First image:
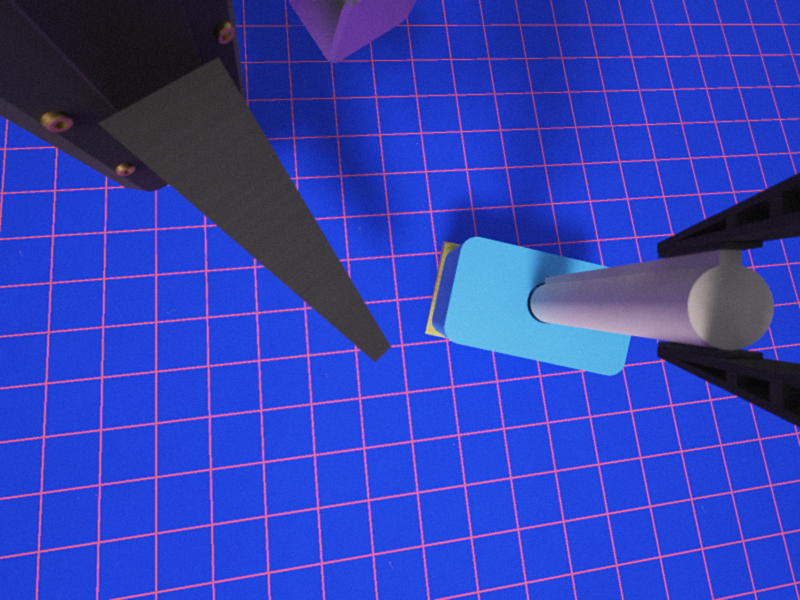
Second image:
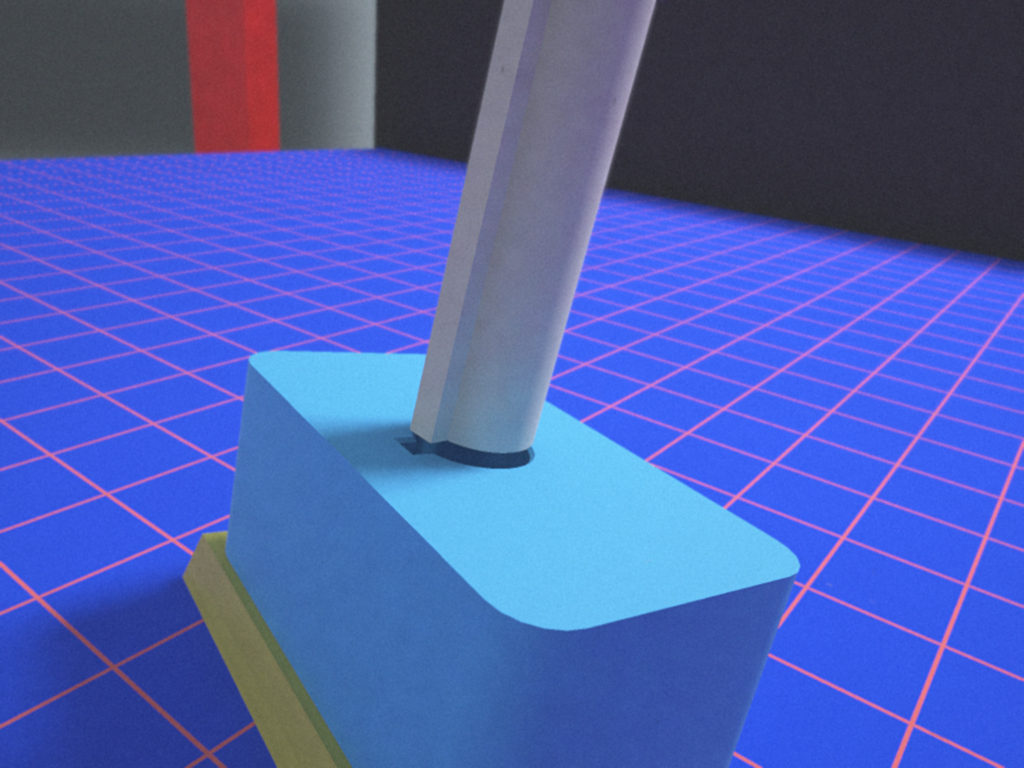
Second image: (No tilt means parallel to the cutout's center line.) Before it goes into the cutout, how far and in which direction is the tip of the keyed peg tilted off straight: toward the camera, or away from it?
3° away from the camera

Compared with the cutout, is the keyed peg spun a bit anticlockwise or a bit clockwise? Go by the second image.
anticlockwise

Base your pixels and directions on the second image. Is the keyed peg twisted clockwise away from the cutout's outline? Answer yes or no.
No

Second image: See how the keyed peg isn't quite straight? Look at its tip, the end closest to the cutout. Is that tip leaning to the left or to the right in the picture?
Left

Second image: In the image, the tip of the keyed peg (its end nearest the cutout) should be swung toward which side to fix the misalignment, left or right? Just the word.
right

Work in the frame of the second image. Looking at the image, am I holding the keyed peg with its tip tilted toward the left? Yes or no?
Yes
